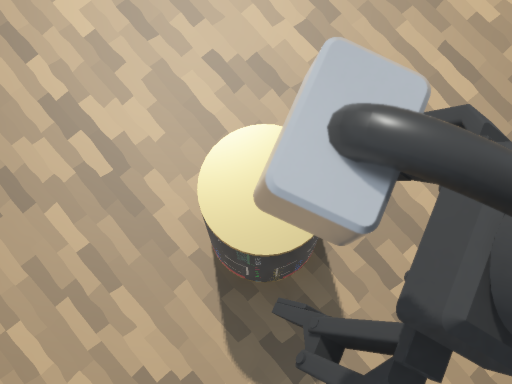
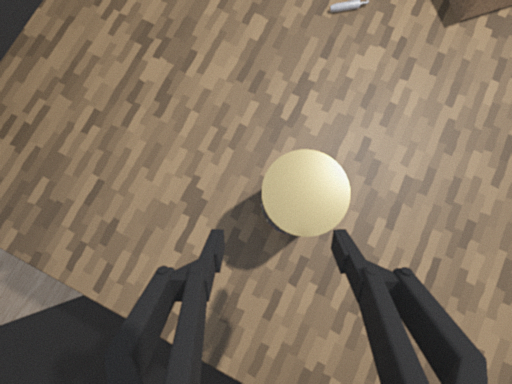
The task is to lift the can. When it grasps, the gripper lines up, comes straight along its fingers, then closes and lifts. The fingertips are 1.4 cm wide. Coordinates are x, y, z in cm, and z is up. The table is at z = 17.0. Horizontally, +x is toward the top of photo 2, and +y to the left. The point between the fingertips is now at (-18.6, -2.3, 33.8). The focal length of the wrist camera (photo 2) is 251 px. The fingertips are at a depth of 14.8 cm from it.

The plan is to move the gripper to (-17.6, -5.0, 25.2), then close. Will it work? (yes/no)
no

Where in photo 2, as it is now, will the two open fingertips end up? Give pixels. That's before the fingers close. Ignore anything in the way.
(266, 224) and (333, 224)

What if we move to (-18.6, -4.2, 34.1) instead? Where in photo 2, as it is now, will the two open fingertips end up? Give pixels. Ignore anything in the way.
(255, 238) and (365, 239)

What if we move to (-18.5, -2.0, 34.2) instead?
(217, 237) and (327, 237)

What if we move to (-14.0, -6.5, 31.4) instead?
(289, 172) and (378, 172)

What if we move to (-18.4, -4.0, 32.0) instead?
(254, 234) and (349, 235)
